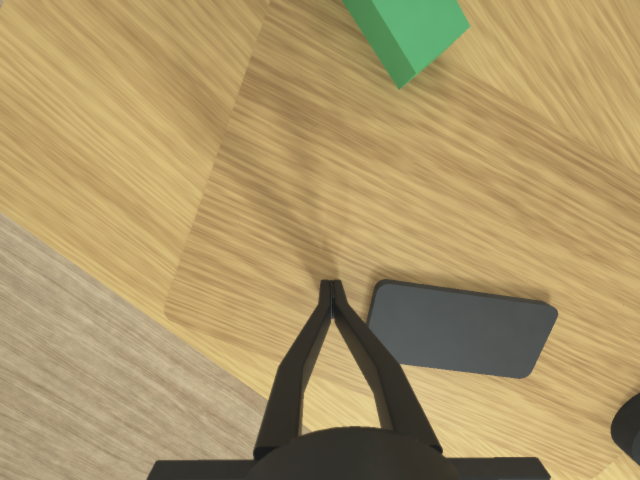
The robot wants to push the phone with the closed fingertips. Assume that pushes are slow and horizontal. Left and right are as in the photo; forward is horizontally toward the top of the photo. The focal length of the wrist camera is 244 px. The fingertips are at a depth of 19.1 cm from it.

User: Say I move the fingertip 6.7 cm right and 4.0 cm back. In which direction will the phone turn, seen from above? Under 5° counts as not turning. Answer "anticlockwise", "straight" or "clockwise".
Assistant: anticlockwise

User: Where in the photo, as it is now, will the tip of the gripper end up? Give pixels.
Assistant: (411, 333)

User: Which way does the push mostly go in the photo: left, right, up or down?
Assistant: right

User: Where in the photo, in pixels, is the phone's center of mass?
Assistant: (455, 330)
